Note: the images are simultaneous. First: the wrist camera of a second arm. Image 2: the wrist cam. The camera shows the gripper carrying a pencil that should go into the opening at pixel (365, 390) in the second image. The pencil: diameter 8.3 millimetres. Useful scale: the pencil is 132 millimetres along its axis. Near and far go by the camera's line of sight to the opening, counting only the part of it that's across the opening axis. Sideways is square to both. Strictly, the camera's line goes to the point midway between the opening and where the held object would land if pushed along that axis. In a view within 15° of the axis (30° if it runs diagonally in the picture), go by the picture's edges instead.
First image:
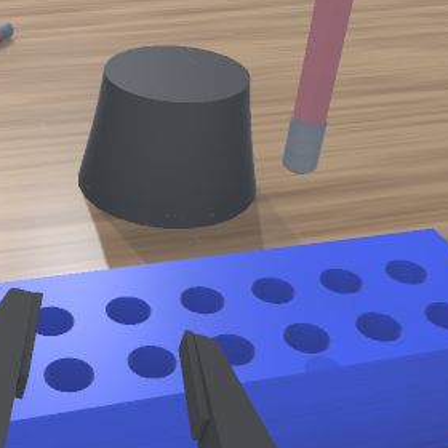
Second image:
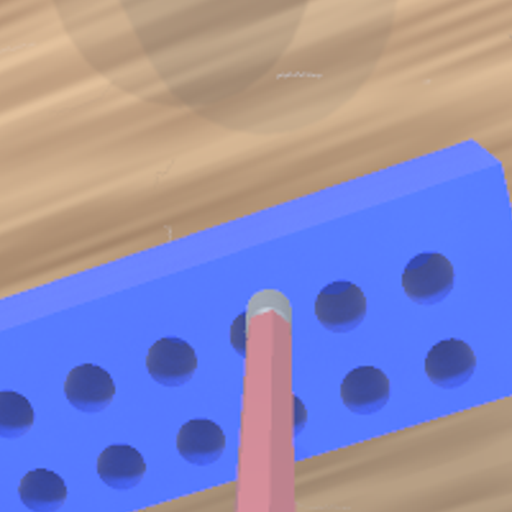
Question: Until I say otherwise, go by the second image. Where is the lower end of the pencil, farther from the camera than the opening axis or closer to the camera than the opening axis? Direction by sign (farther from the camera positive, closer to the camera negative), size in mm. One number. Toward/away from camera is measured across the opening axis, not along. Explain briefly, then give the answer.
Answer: The second image: leading end at (269, 309), opening at (365, 390)
The first image: leading end at (298, 166), opening at (378, 326)
Let g be the gap along the axis, d the offset away from the second image's camera, and s the offset to the right in the second image
s ≈ -16.3 mm
In the second image it looks -18.8 mm out along the axis: 0.31 g + 0.95 d + 0.09 s = -18.8
In the first image it looks 30.7 mm out along the axis: 0.81 g - 0.5 d + 0.31 s = 30.7
Solving: g = 27.4 mm, d = -27.2 mm
Final answer: -27.2

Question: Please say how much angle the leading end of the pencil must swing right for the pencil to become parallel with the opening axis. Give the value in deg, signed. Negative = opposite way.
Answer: -1

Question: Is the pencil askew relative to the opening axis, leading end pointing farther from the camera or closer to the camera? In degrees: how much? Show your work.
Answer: Leading end at (269, 309)
50 mm back along its center line: (266, 410)
If it were straight, that would be at (271, 392)
The difference has a component of 17.6 px farther from the camera
At about 6.47 px/mm, that's 17.6 / 6.47 = 2.7 mm
Its back end leans asin(2.7 / 50) = 3° that way, so its leading end points closer to the camera
Final answer: 3° closer

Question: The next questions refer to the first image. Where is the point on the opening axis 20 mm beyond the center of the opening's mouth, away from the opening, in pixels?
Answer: (402, 255)

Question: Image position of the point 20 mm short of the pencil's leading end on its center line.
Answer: (315, 86)

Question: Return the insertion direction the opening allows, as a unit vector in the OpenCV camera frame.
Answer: [-0.04, 0.77, 0.64]

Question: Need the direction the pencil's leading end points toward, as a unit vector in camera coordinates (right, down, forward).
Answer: [-0.02, 0.73, 0.68]

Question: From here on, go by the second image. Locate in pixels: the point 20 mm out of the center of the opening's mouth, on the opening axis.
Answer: (372, 420)

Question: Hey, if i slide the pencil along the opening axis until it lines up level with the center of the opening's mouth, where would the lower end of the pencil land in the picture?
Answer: (268, 276)

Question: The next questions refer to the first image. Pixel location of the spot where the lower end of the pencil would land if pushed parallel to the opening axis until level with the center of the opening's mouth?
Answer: (278, 263)
